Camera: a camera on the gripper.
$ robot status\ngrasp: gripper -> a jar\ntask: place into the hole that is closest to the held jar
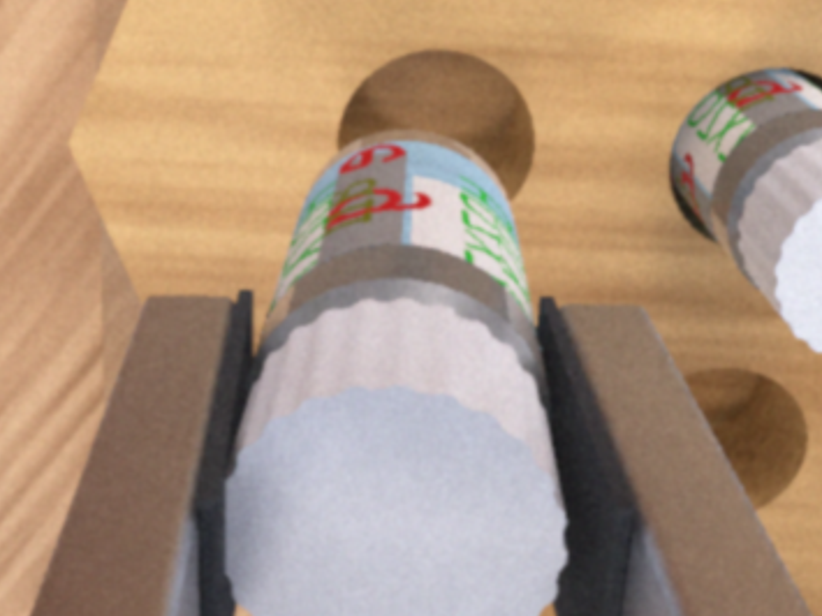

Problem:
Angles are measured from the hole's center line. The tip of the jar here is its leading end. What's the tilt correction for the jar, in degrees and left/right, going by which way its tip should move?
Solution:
3° left

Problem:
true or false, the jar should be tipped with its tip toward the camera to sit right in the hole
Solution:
true

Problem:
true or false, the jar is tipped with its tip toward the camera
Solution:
false

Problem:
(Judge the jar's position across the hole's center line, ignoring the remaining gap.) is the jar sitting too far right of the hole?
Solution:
no

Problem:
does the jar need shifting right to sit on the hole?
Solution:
yes

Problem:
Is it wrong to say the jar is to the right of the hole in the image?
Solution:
Yes
